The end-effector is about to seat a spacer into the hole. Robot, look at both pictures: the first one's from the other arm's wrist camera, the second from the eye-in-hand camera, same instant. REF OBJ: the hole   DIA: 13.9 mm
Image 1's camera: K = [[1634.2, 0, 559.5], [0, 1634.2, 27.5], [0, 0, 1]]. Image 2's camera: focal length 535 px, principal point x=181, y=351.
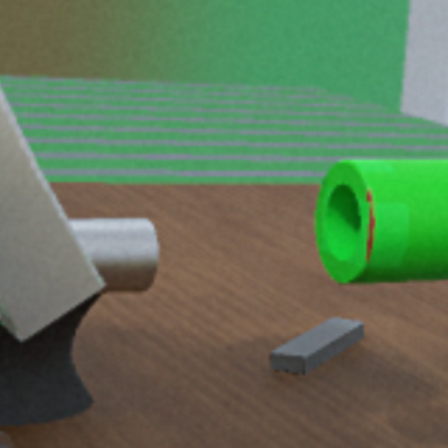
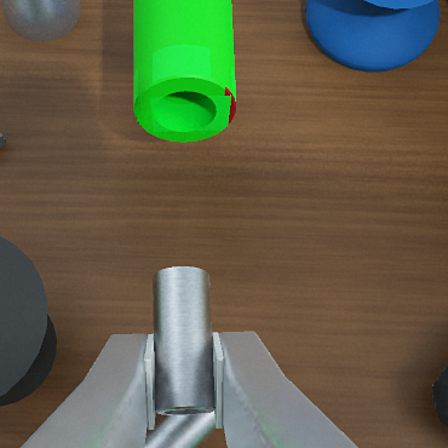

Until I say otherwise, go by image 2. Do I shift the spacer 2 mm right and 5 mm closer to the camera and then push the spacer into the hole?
Yes. It's already straight, so go ahead.

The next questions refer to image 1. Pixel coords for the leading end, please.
x=143, y=255

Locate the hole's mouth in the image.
x=342, y=222

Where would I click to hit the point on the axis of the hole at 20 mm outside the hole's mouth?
x=240, y=224

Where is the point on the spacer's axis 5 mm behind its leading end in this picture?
x=115, y=255

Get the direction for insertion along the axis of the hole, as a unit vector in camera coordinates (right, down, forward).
[0.82, 0.05, 0.58]

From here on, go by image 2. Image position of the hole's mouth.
x=185, y=112

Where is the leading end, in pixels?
x=180, y=277

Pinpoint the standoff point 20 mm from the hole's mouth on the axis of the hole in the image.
x=187, y=195

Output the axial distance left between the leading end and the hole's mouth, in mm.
37 mm

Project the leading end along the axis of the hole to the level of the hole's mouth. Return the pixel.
x=177, y=127

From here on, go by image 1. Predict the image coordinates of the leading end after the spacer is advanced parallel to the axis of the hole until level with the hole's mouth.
x=335, y=249
